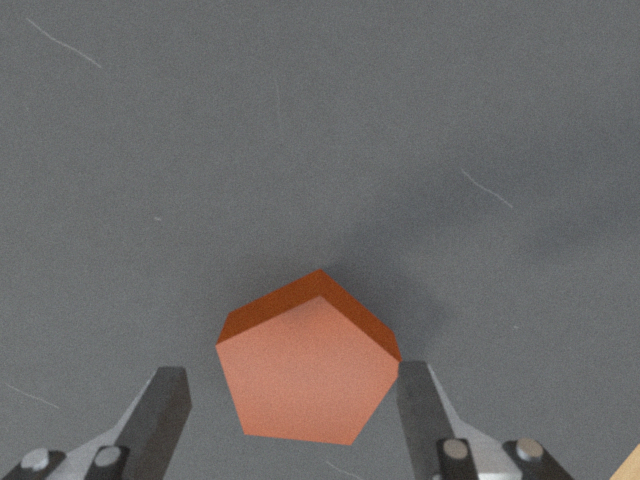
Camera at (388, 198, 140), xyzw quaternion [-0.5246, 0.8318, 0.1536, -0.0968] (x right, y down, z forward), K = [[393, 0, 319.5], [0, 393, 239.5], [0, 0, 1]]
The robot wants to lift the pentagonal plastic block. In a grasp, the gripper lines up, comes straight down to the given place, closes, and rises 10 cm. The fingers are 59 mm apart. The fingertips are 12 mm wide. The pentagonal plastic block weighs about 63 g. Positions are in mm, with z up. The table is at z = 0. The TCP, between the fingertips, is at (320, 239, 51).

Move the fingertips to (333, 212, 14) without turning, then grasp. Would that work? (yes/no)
no

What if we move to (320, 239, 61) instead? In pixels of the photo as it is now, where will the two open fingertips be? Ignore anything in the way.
(176, 415) and (404, 410)

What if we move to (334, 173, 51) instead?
(386, 256) and (625, 250)
